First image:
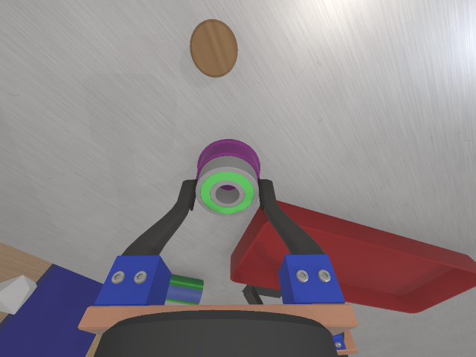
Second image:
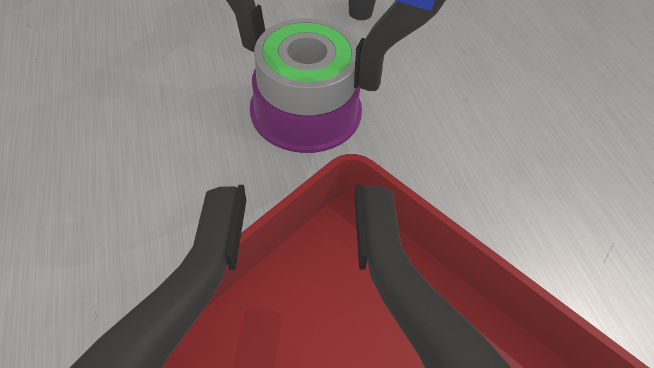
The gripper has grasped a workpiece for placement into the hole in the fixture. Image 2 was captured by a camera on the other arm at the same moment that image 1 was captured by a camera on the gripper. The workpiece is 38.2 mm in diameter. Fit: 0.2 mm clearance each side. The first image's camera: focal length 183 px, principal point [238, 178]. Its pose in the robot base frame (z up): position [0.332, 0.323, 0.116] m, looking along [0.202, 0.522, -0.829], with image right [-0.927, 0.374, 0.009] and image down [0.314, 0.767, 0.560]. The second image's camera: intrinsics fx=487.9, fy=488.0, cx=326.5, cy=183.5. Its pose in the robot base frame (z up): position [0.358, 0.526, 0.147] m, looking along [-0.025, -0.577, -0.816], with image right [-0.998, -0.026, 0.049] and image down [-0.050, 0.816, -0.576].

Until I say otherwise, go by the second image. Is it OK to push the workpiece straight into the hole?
Yes. It's lined up and straight, so guide it straight in.

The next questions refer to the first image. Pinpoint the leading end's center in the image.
[228, 181]

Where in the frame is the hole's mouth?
[228, 181]

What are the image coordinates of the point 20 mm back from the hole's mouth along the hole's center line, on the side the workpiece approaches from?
[227, 201]

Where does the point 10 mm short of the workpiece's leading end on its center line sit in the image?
[227, 190]

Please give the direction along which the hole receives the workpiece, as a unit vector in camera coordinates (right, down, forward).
[-0.01, -0.56, 0.83]

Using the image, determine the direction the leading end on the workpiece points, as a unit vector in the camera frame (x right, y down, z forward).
[-0.01, -0.56, 0.83]

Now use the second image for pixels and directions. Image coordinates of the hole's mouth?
[306, 79]

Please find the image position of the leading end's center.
[306, 78]

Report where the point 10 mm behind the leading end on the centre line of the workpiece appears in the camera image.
[307, 58]

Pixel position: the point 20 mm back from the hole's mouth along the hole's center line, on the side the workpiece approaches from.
[307, 37]

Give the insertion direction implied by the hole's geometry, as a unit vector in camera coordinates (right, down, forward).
[-0.05, 0.58, 0.82]

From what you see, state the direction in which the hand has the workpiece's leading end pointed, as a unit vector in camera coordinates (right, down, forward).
[-0.05, 0.58, 0.82]

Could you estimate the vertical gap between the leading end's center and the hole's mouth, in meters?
0.0005 m

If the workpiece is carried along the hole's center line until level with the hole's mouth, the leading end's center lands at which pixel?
[306, 79]

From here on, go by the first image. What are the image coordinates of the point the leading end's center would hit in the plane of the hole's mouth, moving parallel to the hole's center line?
[228, 181]
